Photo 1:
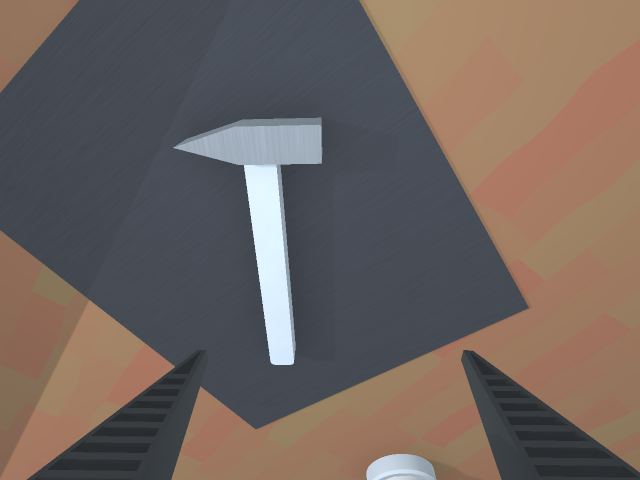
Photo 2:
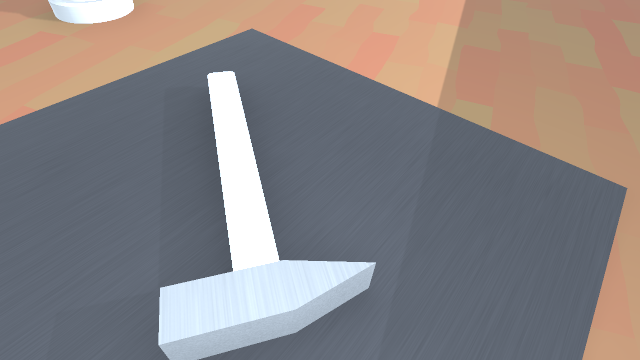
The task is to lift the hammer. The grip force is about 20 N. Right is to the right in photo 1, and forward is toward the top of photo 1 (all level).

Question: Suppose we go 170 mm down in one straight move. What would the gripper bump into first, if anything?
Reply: The hammer
